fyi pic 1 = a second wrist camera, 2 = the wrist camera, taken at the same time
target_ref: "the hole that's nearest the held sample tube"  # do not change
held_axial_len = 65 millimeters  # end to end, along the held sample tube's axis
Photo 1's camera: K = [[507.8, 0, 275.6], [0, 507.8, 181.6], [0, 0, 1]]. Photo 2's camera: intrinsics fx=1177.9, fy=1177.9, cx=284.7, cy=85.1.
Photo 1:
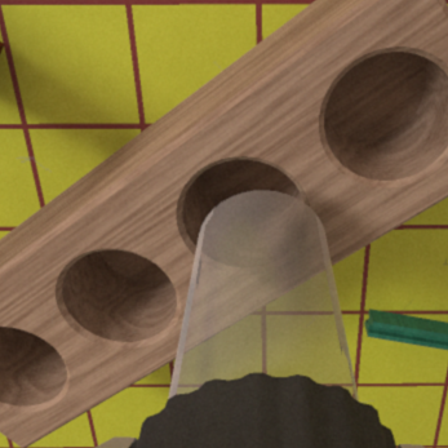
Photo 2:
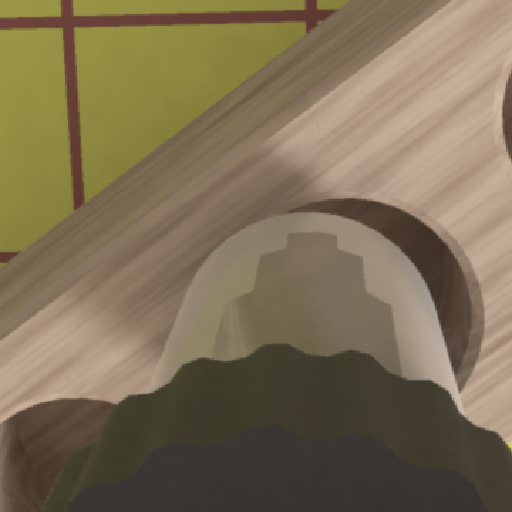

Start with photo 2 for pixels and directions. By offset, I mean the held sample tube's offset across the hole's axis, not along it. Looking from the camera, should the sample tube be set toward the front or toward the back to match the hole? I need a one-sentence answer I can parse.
It should be set toward the back.

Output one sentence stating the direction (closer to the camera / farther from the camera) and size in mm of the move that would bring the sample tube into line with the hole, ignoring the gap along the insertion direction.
Move it 1.9 mm farther from the camera.

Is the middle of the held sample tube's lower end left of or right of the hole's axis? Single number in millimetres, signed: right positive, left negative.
-4.5

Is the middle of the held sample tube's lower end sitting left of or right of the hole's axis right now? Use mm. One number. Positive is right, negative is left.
-4.5

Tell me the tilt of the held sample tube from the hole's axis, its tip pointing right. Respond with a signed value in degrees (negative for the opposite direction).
1

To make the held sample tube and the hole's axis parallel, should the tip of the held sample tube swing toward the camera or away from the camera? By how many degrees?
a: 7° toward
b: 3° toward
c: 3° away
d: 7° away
b

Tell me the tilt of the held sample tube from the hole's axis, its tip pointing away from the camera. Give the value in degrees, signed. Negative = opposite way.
3
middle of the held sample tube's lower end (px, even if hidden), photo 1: (262, 243)
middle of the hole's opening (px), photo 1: (243, 219)
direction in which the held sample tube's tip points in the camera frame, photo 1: [-0.03, -0.47, 0.88]
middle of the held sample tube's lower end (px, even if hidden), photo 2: (308, 336)
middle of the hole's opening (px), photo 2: (347, 322)
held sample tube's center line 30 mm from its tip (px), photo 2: (301, 455)
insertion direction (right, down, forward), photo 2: [0.01, -0.18, 0.98]
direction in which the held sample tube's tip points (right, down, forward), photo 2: [0.04, -0.13, 0.99]
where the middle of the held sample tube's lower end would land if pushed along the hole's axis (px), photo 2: (307, 309)
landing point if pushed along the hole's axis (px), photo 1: (263, 225)
